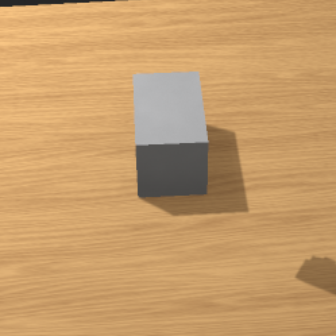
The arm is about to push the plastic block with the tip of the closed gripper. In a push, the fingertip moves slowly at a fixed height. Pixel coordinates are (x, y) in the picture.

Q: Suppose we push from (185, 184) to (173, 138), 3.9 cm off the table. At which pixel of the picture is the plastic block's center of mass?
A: (169, 132)

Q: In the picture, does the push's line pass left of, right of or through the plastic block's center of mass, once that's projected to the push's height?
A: Through it

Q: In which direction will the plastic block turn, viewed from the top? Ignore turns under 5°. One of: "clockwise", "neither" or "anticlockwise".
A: neither
